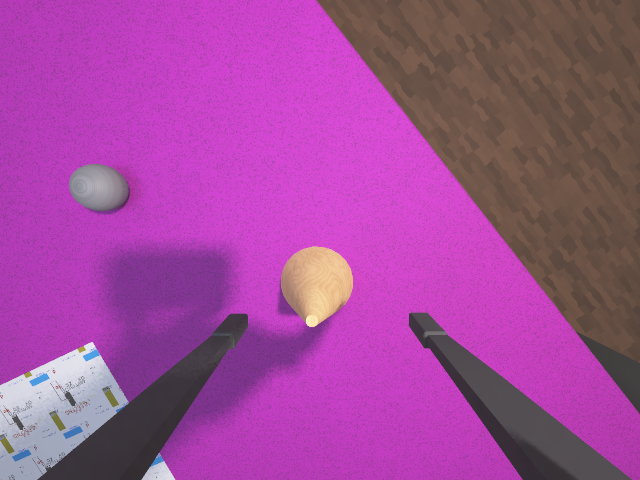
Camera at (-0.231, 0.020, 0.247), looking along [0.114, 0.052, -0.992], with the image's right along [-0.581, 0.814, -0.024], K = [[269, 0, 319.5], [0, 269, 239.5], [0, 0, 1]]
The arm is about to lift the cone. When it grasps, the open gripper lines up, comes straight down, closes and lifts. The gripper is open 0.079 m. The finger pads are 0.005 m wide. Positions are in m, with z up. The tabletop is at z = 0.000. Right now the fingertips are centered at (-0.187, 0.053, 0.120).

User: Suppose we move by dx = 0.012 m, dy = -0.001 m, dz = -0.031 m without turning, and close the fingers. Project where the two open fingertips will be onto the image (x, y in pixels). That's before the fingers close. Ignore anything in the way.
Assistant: (250, 313) and (379, 313)

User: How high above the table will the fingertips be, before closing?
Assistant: 0.089 m

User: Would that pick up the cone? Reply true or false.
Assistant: false
